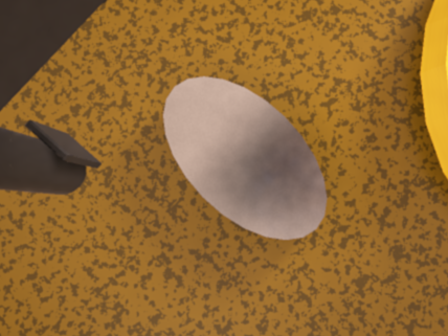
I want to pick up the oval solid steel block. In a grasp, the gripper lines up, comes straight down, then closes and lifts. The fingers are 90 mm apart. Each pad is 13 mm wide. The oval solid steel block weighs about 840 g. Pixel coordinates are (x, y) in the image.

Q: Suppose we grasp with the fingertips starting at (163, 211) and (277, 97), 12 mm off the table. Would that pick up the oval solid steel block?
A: Yes.
